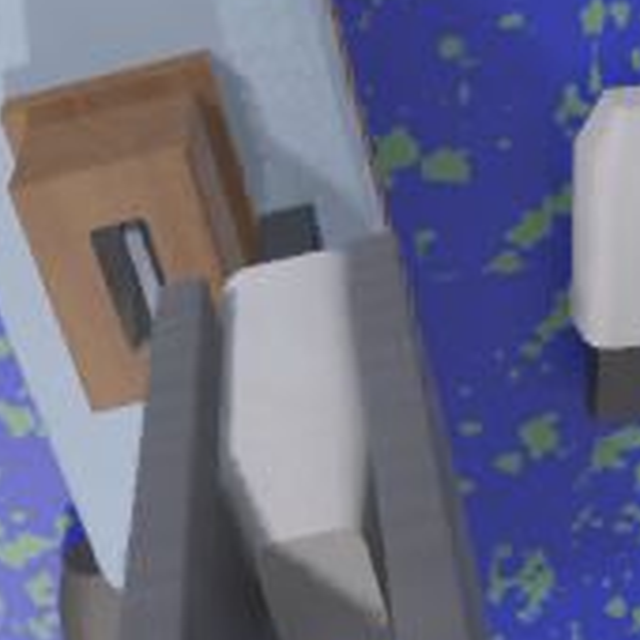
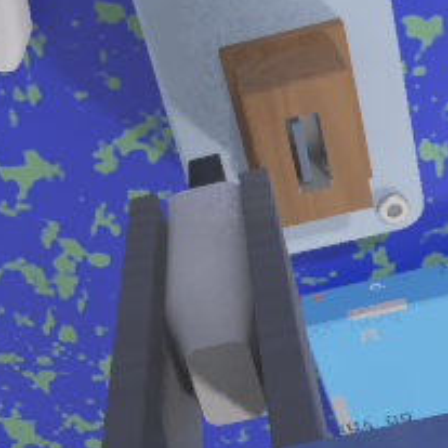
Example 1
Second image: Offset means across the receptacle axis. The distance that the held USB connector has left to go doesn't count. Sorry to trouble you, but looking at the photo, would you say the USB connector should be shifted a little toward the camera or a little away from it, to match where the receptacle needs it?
toward
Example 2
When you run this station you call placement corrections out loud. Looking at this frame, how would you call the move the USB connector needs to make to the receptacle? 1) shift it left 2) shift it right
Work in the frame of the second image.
2
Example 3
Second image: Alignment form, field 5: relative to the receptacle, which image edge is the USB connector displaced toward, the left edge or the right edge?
Left edge
